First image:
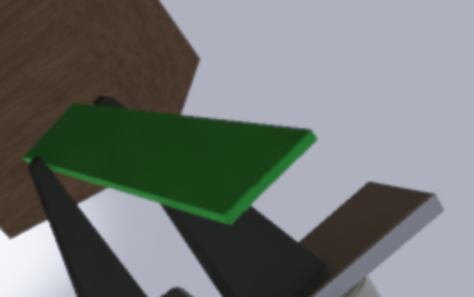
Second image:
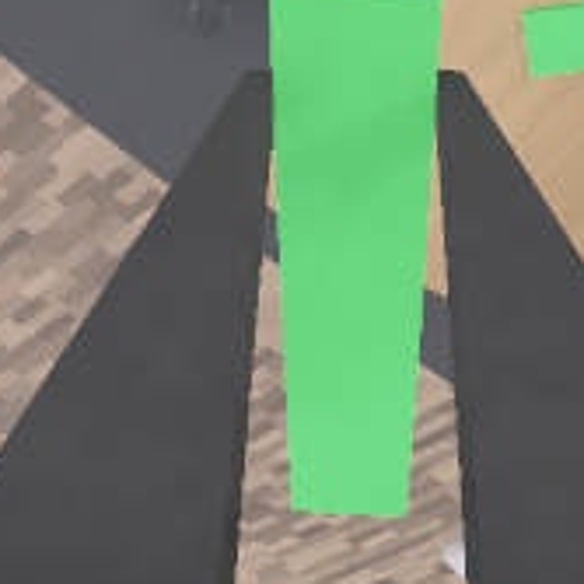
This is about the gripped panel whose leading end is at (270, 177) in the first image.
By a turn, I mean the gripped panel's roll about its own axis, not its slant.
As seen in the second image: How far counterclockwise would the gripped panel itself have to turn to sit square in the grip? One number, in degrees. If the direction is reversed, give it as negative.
3

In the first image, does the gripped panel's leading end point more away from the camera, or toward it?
toward

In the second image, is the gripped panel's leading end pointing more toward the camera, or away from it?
away

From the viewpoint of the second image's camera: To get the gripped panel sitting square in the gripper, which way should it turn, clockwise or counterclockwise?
counterclockwise

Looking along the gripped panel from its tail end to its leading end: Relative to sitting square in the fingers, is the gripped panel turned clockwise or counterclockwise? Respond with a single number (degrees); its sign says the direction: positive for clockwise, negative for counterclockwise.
3
